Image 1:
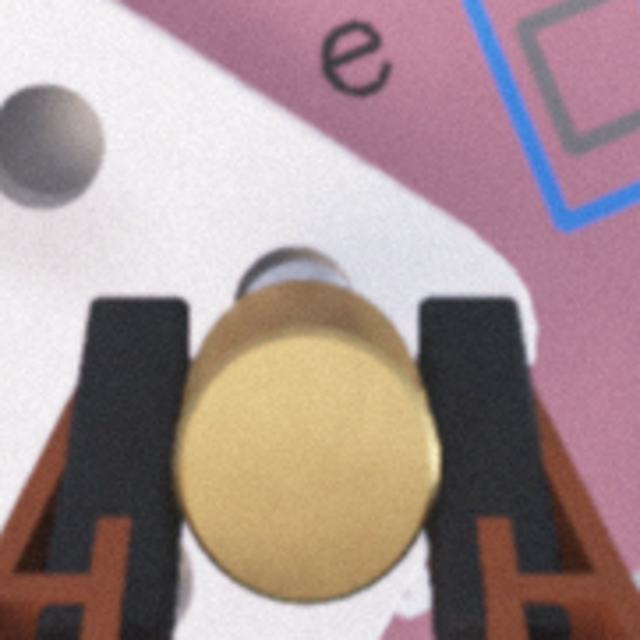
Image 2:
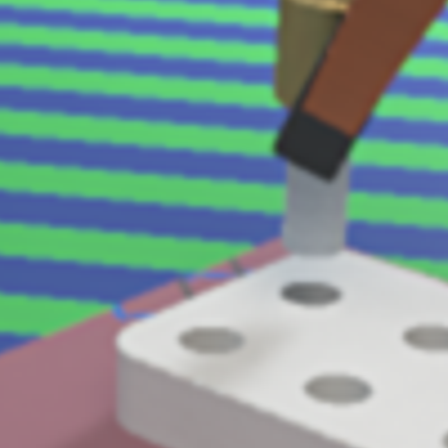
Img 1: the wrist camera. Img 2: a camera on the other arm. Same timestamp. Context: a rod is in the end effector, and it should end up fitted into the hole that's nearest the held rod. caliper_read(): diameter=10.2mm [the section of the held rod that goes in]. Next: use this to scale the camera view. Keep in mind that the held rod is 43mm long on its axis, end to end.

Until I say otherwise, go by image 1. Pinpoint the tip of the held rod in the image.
[300, 327]
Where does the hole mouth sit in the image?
[294, 310]
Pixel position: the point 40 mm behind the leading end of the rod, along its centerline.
[305, 454]
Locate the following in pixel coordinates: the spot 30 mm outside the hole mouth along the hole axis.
[317, 379]
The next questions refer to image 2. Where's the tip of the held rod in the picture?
[313, 245]
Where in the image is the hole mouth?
[310, 293]
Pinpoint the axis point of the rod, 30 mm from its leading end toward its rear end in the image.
[325, 69]
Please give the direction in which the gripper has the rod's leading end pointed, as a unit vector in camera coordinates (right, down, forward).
[-0.06, 0.87, 0.49]
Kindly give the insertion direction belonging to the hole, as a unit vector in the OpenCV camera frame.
[-0.05, 0.89, 0.45]
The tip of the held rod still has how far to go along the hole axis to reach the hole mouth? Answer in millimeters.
9 mm
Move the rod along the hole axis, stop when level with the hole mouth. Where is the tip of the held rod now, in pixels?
[310, 293]
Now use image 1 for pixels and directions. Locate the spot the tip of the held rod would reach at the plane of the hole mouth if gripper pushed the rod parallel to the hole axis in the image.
[294, 310]
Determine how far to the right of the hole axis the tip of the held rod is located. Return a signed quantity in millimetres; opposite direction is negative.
0
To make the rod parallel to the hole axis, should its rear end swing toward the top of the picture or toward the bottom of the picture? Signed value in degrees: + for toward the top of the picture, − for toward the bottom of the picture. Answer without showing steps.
1
